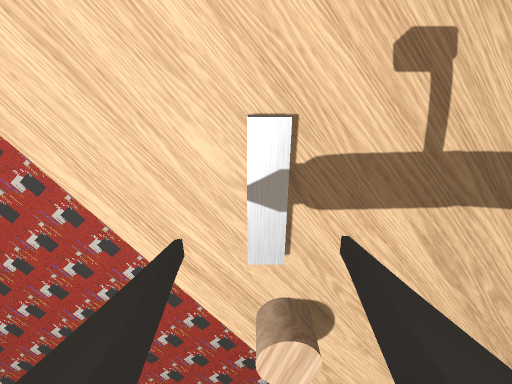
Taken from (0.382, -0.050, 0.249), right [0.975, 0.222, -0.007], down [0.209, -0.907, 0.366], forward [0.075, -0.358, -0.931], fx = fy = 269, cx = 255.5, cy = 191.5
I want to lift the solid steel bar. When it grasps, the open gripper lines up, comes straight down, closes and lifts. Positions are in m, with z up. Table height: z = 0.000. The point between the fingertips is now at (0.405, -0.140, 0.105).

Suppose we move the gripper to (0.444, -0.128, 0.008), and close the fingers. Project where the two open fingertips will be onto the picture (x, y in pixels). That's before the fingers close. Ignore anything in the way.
(252, 188) and (355, 186)

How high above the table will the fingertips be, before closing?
0.008 m

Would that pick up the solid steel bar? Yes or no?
No

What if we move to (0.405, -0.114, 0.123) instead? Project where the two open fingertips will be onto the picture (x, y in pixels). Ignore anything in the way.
(180, 225) and (366, 221)

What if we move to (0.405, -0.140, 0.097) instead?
(186, 239) and (336, 236)
